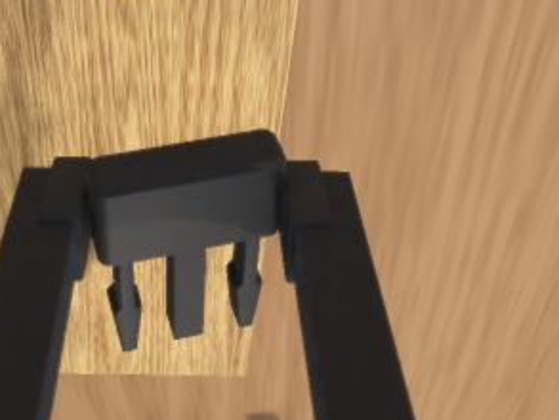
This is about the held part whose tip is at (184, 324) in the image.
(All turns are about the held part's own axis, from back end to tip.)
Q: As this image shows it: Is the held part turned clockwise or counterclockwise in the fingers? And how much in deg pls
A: Counterclockwise, 15°
